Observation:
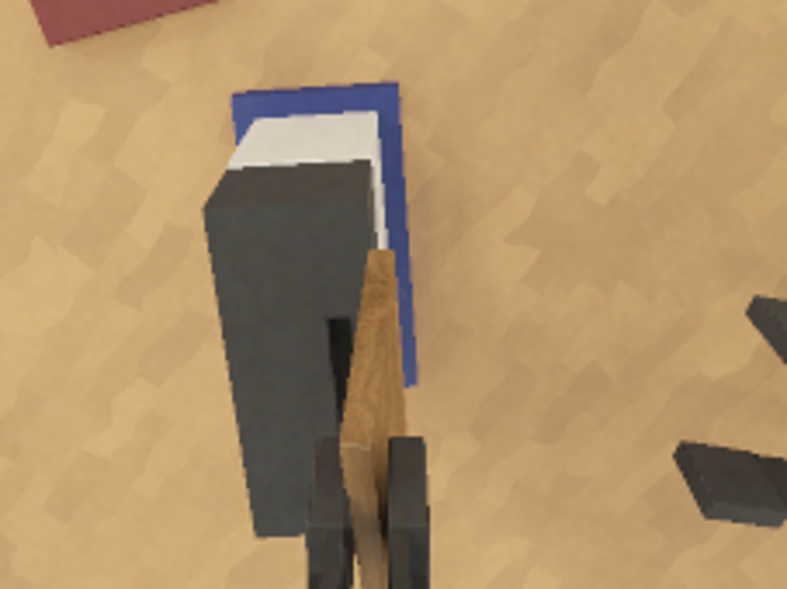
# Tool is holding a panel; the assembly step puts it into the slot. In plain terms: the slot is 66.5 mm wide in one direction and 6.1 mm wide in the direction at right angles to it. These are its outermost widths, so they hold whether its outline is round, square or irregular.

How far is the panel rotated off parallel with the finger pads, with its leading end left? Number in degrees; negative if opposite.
-4.4
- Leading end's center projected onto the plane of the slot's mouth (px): [390, 317]

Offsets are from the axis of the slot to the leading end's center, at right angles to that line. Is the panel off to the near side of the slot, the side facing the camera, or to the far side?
near
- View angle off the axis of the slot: 36.2 deg
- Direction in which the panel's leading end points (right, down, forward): [0.08, -0.61, 0.79]

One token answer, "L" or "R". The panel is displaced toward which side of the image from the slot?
R

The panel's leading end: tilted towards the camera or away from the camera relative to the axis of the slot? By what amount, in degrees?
Towards, 17.4 deg

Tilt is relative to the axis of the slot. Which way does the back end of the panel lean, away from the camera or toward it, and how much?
Away from the camera, 17.4 degrees.

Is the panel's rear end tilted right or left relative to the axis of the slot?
Left

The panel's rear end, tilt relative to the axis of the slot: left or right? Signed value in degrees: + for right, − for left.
-3.4
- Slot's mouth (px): [349, 421]
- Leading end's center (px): [390, 348]
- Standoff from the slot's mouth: 16 mm

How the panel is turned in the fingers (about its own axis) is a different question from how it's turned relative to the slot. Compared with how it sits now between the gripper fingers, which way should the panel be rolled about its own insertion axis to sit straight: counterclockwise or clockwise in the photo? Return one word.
clockwise

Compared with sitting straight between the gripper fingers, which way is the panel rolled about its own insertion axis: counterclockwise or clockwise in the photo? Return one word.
counterclockwise
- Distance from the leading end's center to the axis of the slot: 36 mm
